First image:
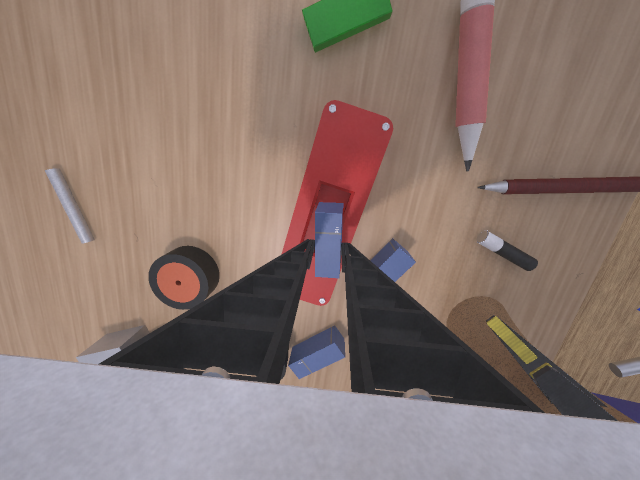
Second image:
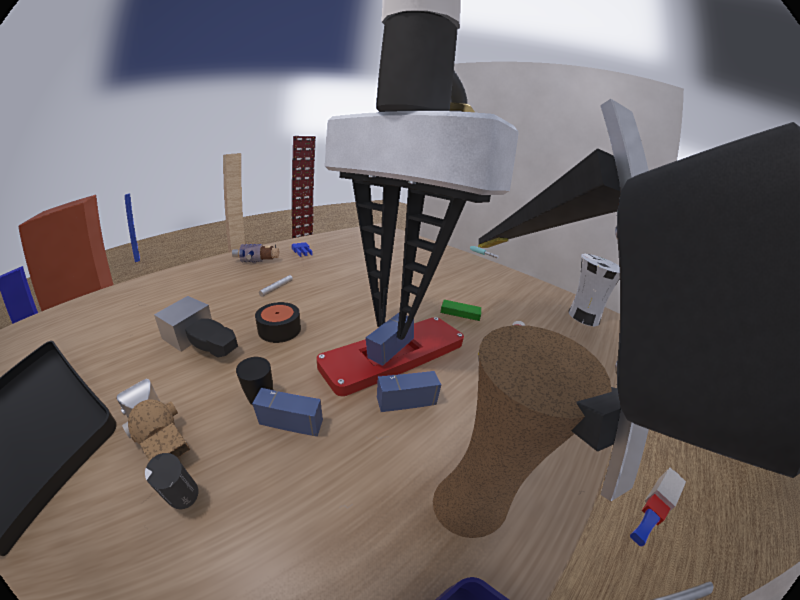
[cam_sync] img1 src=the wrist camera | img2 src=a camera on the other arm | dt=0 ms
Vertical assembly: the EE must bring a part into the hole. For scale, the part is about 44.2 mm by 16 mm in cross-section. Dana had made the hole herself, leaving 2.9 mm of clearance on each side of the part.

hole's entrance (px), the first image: (325, 222)
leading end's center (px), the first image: (330, 233)
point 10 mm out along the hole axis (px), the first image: (324, 226)
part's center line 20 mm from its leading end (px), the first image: (328, 245)
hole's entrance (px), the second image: (391, 348)
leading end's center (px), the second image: (391, 348)
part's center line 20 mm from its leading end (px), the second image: (390, 329)
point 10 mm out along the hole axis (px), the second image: (392, 339)
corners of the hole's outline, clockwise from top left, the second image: (361, 350), (406, 334), (420, 346), (374, 364)
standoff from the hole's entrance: 6 mm
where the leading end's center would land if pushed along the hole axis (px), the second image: (391, 353)
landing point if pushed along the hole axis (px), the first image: (330, 231)
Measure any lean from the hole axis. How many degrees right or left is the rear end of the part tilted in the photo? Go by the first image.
3° left.
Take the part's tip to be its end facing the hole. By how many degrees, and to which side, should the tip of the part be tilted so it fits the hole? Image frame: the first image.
3° to the left
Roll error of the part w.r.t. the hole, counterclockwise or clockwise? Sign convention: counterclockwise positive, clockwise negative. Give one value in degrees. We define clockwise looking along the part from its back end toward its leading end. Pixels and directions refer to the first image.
17
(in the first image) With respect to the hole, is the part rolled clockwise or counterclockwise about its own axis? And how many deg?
counterclockwise, 17°
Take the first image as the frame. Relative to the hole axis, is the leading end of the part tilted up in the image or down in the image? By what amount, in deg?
up, 7°
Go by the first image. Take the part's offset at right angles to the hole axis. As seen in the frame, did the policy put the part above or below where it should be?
Below
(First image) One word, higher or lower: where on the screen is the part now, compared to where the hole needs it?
lower
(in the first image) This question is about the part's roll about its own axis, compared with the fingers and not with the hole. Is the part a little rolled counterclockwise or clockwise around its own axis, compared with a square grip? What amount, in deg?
counterclockwise, 4°
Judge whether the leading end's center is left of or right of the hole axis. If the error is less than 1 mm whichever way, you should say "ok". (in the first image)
right
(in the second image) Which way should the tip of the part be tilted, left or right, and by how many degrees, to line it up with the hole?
Left, 6 degrees
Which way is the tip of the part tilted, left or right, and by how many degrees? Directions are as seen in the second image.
Right, 6 degrees
